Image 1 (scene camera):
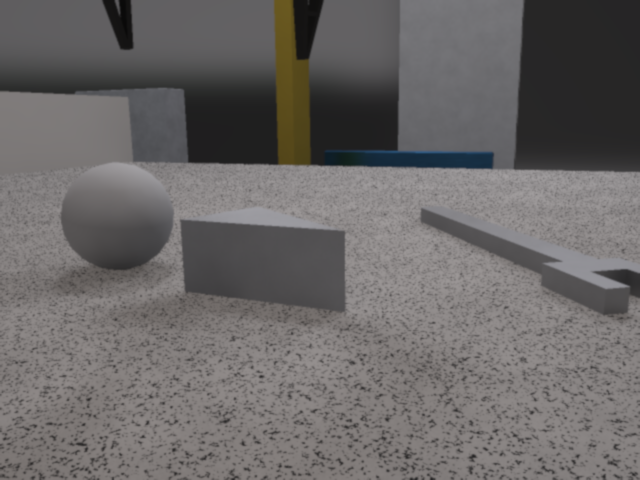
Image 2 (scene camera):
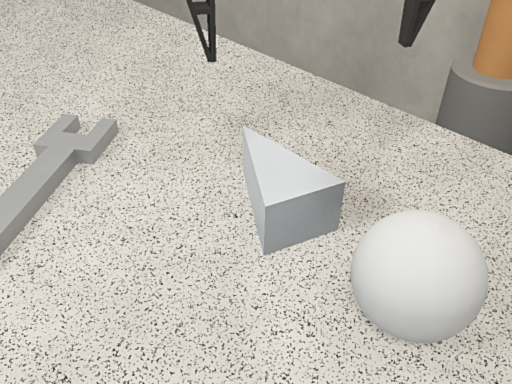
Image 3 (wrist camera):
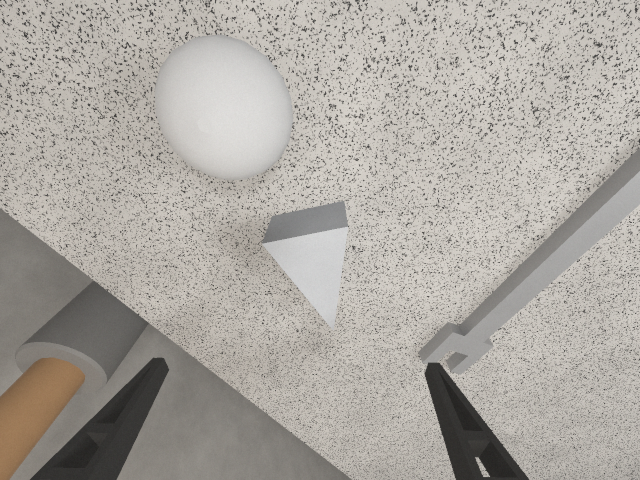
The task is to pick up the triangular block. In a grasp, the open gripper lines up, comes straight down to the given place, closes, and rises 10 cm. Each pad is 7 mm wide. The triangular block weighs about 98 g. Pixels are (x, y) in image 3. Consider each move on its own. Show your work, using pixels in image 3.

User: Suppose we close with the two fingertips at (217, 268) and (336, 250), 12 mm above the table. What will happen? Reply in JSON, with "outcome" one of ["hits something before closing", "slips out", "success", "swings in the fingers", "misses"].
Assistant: Way in: a finger hits the triangular block at (341, 276).
Answer: {"outcome": "hits something before closing"}

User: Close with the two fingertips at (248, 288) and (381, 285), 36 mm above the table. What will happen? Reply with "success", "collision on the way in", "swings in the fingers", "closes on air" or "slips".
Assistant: Way in: clear.
The fingers overlap it by 5 mm from their tips.
Width at the pads: 29 mm
Once gripped, the pads press on it about 15° from head-on.
Weight: about 98 g
Center of mass: (316, 255), 18 mm horizontally from the middle of where it's gripped
The pads can hold that.
Answer: success

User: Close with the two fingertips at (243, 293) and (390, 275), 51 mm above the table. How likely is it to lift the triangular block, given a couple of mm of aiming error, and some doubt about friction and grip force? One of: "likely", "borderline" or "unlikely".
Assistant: Way in: clear.
Between the pads: nothing. They close 10 mm short of it.
Answer: unlikely

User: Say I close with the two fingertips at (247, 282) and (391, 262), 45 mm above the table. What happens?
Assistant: Way in: clear.
Between the pads: nothing. They close 4 mm short of it.
Answer: The fingers miss it, and close on air.
